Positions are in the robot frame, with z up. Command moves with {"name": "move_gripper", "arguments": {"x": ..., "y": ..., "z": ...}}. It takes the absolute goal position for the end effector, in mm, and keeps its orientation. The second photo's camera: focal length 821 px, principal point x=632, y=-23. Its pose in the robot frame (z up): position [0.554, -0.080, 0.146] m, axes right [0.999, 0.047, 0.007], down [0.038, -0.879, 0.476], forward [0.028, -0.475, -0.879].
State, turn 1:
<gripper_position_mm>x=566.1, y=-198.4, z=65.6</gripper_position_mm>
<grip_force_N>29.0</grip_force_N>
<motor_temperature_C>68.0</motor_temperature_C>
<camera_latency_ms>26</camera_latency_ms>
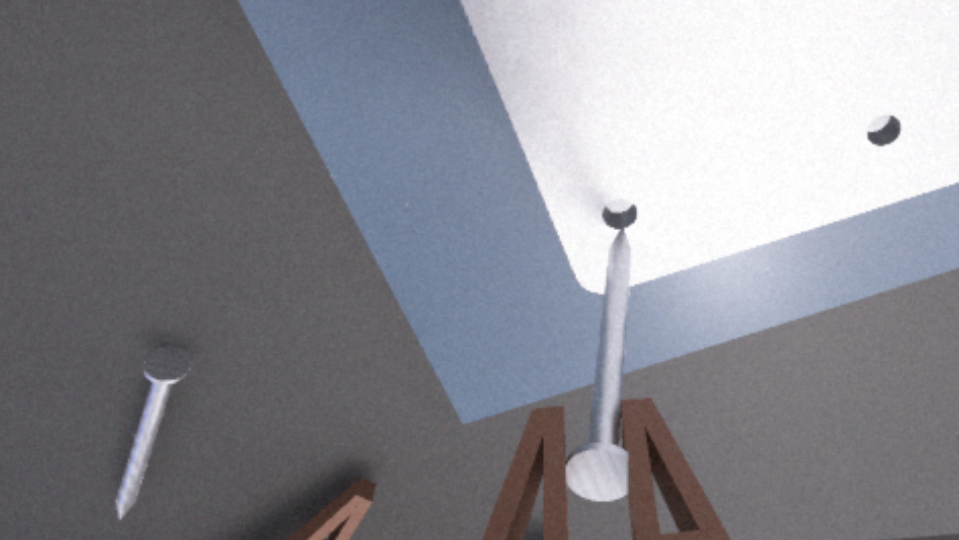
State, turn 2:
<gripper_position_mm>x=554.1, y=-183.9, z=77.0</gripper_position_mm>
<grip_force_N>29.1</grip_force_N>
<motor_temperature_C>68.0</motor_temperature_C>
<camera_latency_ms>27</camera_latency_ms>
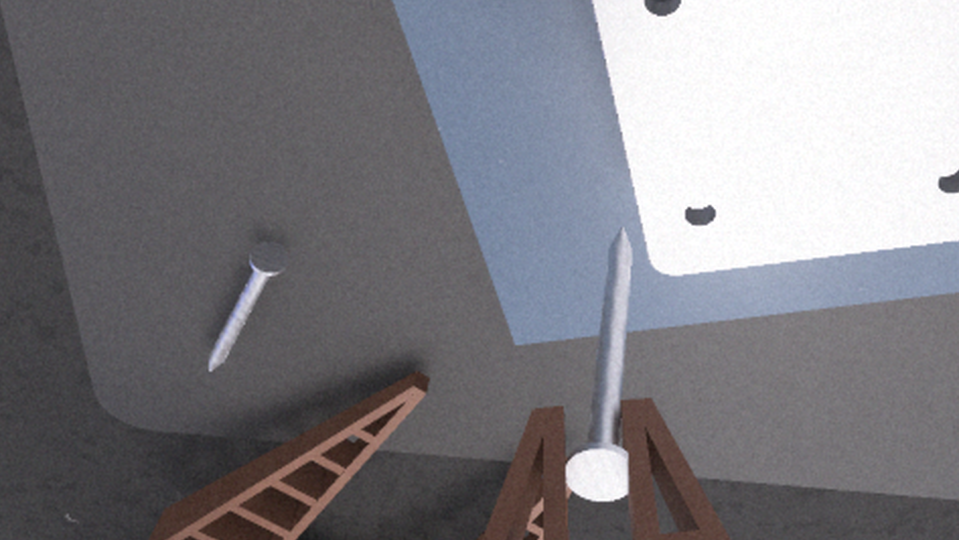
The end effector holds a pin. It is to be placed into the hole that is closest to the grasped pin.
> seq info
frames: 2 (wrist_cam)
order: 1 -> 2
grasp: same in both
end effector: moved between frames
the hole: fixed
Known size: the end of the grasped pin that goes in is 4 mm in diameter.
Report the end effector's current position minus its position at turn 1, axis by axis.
x=-12.0, y=14.5, z=11.4
